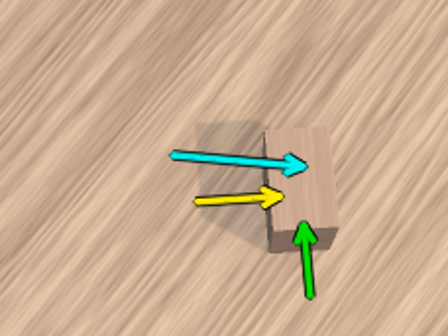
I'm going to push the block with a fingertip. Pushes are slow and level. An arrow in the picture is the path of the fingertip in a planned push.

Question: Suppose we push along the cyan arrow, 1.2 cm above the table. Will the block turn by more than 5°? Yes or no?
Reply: Yes
